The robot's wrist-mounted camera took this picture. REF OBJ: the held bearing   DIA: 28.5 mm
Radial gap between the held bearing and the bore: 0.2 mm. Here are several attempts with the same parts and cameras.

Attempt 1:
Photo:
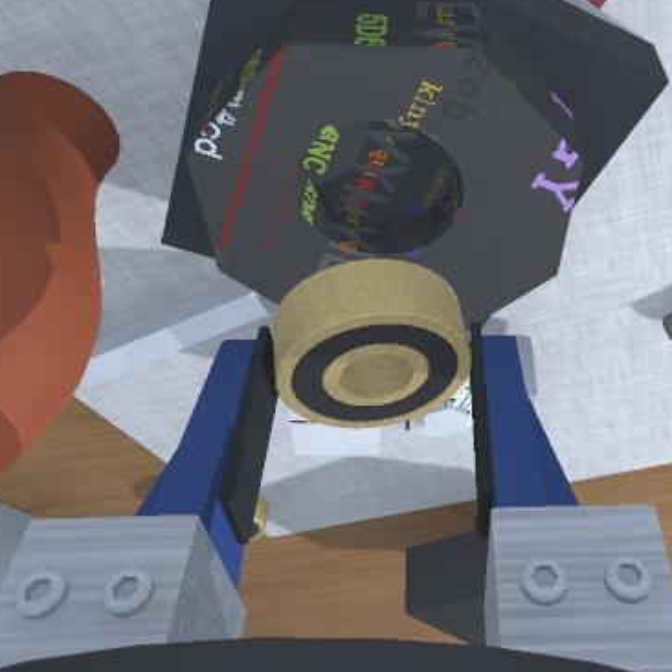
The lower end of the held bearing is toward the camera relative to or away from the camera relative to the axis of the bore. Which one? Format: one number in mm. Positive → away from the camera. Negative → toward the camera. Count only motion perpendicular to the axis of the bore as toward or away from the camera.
4.8
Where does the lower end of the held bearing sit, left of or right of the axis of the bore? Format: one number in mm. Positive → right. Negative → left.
-0.3
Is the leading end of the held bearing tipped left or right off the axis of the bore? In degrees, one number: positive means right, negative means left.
-10
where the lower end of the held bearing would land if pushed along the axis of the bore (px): [376, 214]

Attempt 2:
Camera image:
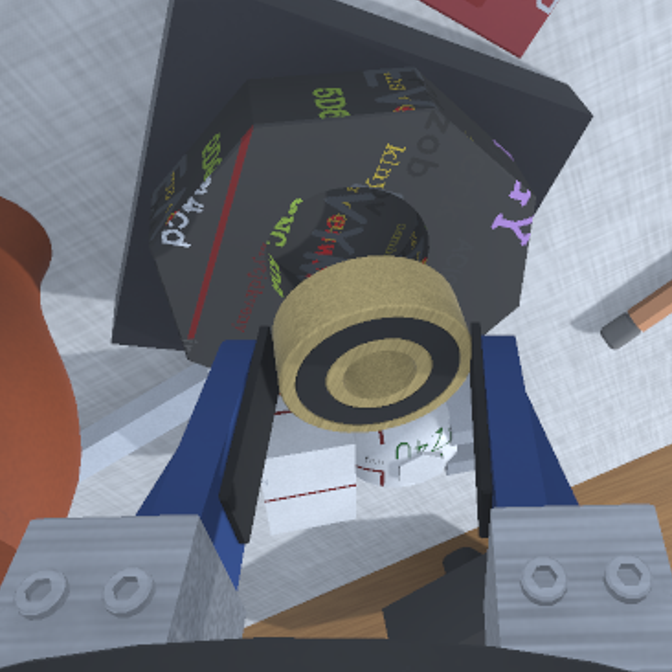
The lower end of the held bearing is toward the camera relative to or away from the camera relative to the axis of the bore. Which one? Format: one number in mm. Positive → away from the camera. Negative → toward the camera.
-2.6
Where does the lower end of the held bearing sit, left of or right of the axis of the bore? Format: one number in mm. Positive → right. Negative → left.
0.0
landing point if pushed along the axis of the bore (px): [346, 245]

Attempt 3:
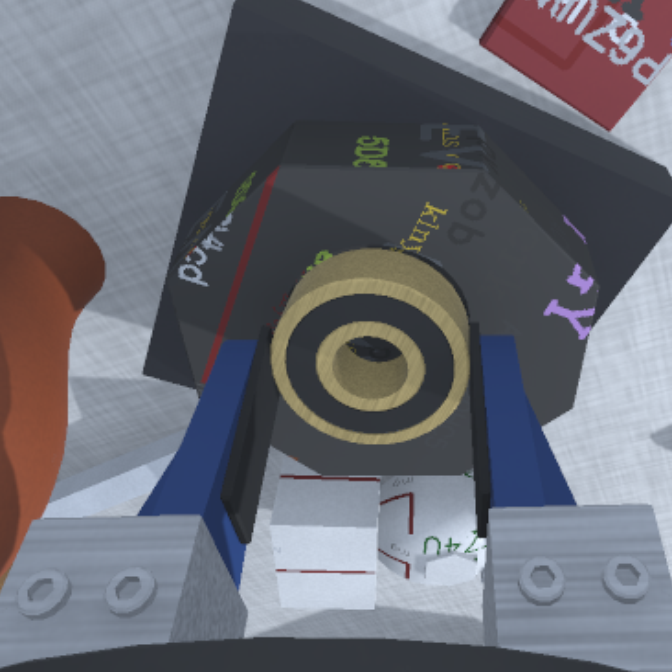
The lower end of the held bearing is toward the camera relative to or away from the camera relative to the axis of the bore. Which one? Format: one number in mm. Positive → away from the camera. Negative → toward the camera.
0.1
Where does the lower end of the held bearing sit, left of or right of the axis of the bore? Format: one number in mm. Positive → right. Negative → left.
0.0
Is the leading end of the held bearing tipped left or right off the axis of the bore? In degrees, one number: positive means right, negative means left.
3
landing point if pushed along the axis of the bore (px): [378, 322]

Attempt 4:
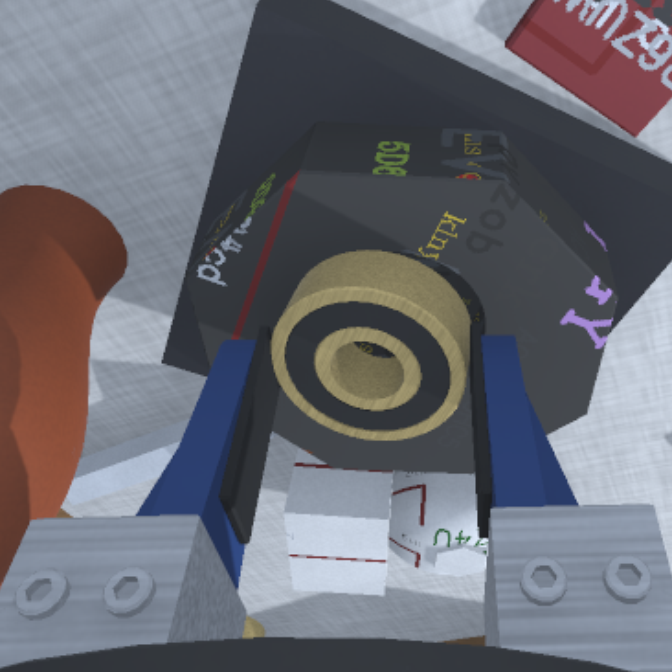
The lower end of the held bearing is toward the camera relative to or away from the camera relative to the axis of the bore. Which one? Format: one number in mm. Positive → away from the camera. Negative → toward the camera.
-0.6
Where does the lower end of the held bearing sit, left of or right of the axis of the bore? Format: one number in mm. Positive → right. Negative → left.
-2.0
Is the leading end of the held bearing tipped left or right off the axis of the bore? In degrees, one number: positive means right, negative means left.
7
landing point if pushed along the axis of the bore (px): [382, 320]

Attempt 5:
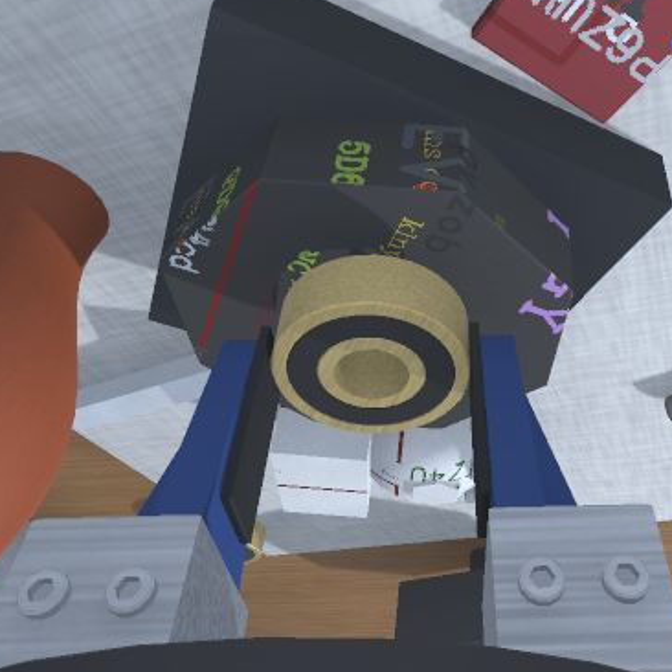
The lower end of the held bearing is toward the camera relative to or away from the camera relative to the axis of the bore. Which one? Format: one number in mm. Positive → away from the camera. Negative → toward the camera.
-5.3
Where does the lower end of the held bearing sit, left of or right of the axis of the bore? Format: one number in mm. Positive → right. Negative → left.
2.7
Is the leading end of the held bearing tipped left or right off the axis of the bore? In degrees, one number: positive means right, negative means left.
-2
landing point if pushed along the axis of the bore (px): [380, 291]

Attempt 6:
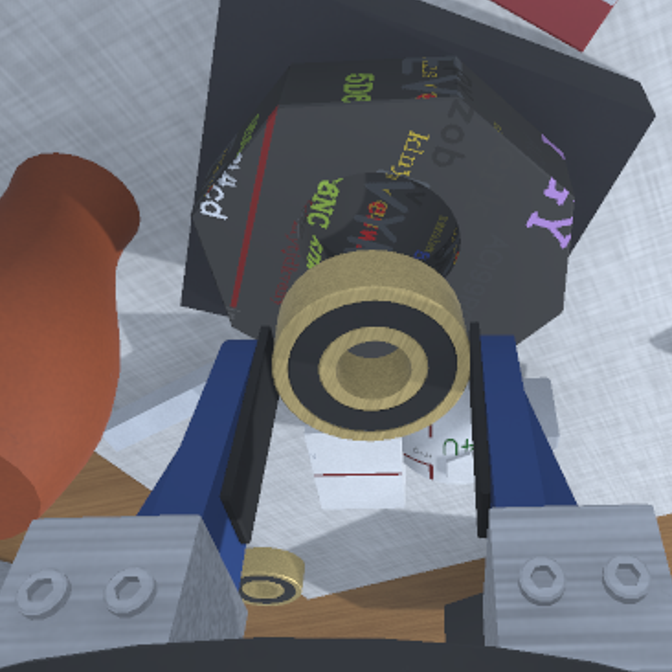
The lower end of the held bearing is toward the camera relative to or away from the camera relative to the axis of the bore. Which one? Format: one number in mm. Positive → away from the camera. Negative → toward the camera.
-0.1
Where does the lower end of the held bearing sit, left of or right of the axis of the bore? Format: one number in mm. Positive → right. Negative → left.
0.0
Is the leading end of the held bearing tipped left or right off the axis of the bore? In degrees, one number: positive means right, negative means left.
-4
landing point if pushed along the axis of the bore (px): [379, 242]

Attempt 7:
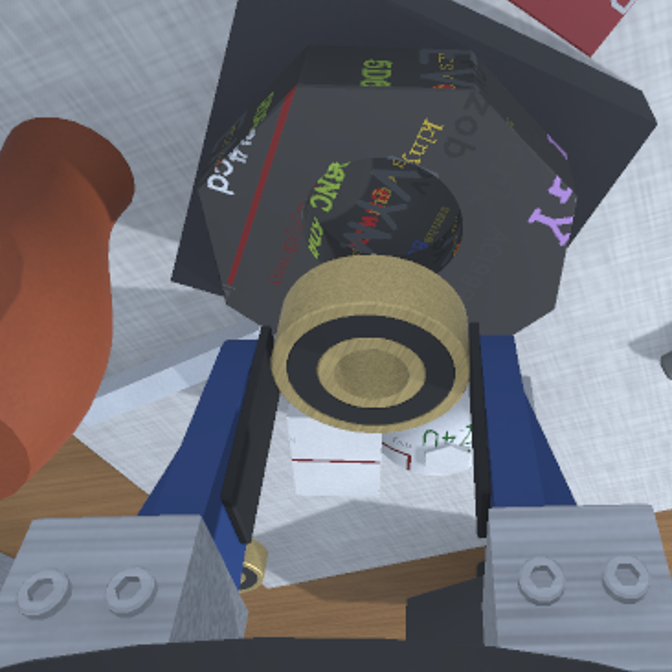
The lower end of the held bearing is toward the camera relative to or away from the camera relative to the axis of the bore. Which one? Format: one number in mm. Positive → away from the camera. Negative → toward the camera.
0.0
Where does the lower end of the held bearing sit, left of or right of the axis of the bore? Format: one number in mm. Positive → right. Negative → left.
0.0
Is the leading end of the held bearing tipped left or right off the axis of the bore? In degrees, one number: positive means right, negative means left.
0
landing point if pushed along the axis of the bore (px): [382, 228]

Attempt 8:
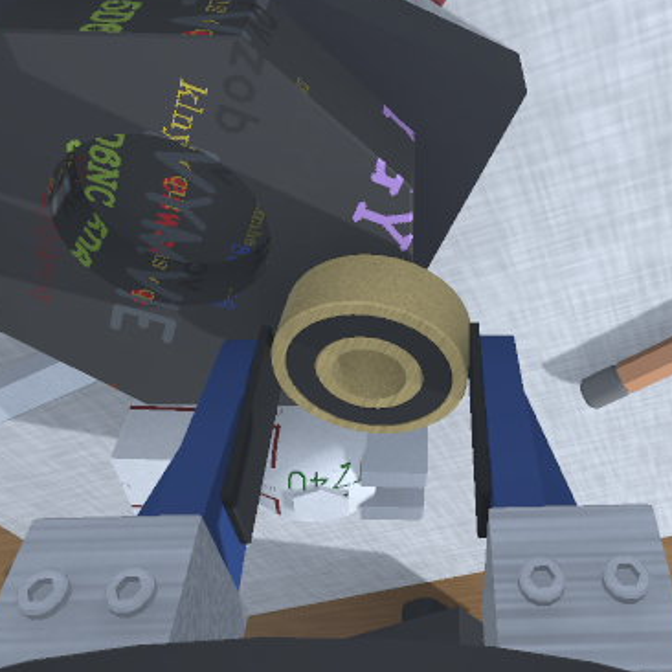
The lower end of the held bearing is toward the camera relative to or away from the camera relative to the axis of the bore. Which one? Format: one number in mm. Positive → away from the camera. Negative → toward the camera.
7.3
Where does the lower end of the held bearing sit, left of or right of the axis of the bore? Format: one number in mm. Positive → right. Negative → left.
32.7
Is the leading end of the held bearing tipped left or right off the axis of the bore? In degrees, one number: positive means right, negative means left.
5
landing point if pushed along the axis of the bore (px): [379, 317]
